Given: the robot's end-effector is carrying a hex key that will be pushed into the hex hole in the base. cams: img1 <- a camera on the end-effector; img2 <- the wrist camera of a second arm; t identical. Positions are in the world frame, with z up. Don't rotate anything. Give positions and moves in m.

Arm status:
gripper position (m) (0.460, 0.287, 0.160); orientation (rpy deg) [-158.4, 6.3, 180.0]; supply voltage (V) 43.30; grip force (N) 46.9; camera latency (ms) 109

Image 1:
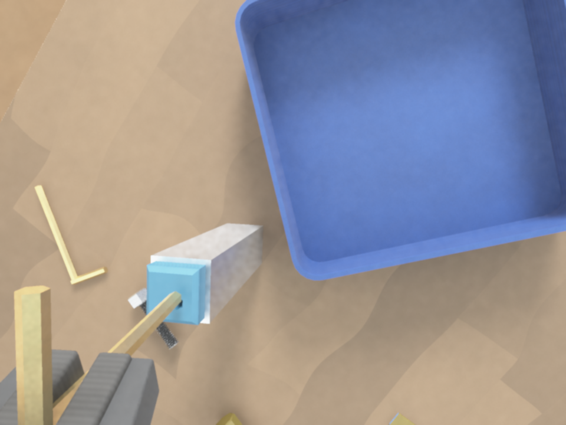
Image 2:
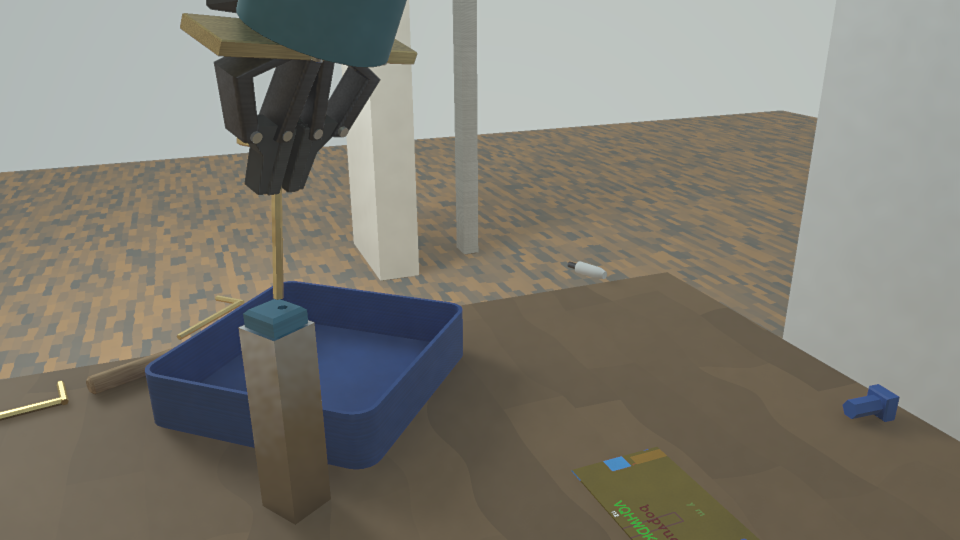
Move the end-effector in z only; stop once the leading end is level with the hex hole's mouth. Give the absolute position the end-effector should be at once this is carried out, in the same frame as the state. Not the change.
(0.460, 0.287, 0.157)

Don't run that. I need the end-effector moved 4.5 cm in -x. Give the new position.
(0.415, 0.287, 0.160)
